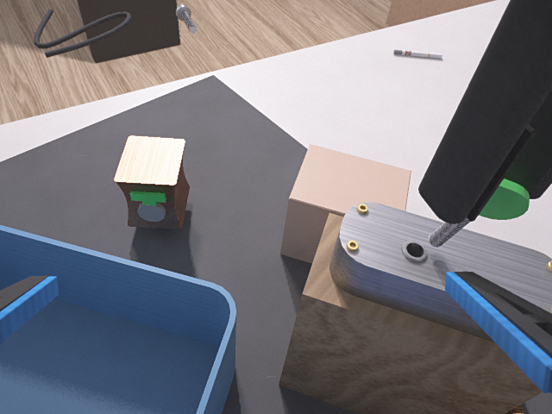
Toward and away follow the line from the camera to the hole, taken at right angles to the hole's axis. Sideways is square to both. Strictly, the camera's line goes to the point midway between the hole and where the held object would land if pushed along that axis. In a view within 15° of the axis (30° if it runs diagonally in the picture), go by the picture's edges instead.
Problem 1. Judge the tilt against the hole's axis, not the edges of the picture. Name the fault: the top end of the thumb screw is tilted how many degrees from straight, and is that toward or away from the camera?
8 degrees toward the camera
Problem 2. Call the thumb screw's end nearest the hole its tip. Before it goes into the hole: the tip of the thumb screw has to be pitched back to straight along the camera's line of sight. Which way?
Toward the lens
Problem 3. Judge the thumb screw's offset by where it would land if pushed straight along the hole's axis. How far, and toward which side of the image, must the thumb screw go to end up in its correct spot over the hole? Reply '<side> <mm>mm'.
left 4mm
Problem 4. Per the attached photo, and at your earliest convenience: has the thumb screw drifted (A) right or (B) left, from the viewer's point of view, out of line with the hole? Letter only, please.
A
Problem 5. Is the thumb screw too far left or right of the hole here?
right
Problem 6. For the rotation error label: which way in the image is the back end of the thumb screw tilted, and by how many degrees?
Right, 10°
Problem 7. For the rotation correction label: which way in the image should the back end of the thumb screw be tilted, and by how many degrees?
Left, 10°
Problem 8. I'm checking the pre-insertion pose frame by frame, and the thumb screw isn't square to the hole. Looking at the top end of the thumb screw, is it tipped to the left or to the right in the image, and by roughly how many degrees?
To the right, about 10°
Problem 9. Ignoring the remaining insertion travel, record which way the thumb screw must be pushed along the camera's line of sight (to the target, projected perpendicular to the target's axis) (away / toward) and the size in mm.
Toward, 5 mm
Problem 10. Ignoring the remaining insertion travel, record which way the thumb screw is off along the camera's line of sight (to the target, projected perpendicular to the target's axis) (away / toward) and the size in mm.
Away, 5 mm
